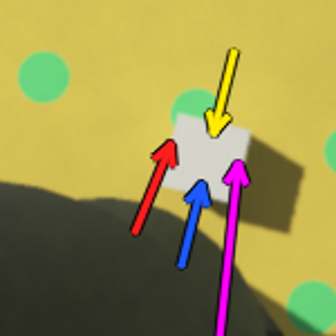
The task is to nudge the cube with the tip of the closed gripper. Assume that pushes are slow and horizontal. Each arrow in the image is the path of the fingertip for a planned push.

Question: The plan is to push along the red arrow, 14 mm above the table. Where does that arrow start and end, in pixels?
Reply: From (135, 231) to (171, 144)

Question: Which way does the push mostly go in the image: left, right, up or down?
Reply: up

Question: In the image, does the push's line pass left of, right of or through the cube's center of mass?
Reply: Left of it

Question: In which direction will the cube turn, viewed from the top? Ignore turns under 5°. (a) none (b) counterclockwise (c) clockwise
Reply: c
